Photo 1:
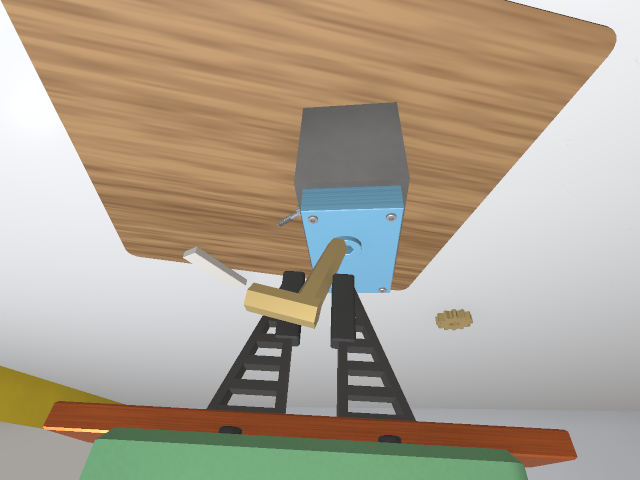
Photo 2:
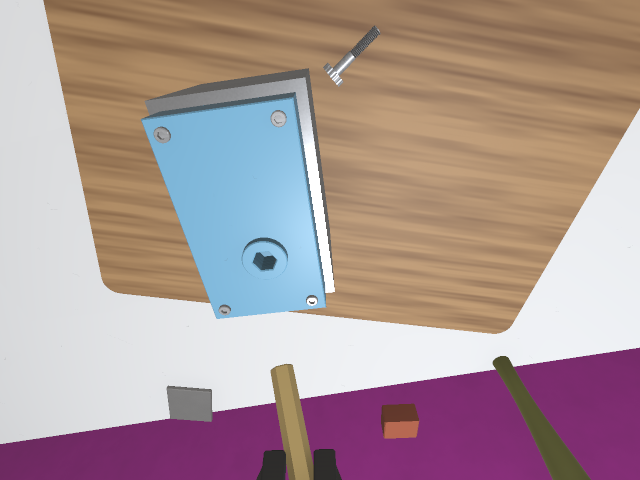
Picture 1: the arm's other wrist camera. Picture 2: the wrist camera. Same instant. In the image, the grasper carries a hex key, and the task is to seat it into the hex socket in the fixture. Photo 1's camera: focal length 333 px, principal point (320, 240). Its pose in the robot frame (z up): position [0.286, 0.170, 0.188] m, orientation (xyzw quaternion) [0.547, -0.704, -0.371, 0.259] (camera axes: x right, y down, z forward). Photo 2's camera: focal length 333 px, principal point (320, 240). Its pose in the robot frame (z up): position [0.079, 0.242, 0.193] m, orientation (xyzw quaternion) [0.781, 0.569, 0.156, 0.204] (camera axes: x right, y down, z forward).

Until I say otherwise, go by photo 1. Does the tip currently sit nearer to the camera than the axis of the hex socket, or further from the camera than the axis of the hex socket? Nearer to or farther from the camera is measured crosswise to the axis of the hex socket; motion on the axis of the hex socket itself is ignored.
Nearer

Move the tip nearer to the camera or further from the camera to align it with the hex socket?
Further
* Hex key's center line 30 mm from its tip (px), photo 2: (298, 457)
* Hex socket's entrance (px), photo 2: (264, 261)
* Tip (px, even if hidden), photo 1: (338, 246)

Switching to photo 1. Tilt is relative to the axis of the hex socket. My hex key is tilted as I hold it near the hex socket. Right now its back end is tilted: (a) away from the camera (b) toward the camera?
b

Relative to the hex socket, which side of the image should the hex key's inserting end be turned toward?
Left

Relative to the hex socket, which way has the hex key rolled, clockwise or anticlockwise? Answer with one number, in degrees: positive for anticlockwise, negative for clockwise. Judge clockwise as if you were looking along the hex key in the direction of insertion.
-7

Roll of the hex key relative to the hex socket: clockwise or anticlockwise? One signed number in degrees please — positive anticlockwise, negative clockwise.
-7
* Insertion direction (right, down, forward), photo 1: [0.04, -0.81, 0.59]
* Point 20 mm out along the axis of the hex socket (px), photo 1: (345, 282)
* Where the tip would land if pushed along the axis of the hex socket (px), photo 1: (338, 208)
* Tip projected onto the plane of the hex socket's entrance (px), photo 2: (285, 325)
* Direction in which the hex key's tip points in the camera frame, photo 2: [-0.25, -0.84, 0.48]
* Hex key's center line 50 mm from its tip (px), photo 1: (302, 313)
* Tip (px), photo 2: (281, 366)
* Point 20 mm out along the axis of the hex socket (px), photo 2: (256, 294)
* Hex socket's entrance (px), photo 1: (345, 250)

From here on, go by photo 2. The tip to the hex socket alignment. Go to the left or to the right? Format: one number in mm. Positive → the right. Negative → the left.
-13
